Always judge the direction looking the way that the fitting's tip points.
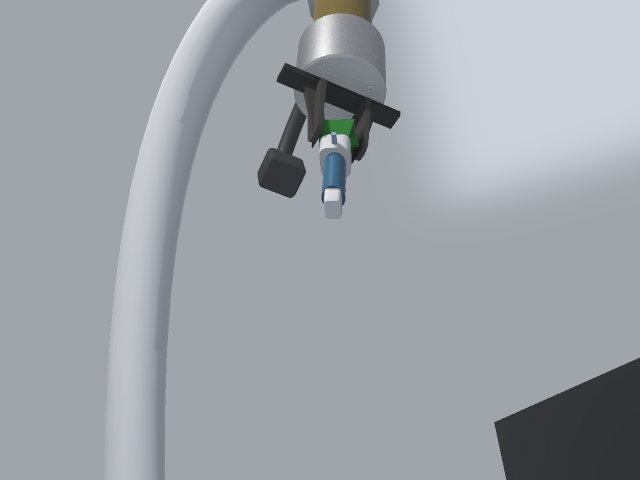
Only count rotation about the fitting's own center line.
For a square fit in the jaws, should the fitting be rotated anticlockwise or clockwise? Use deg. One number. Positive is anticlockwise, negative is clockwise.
30
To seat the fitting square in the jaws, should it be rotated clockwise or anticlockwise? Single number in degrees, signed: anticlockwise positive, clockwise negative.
30
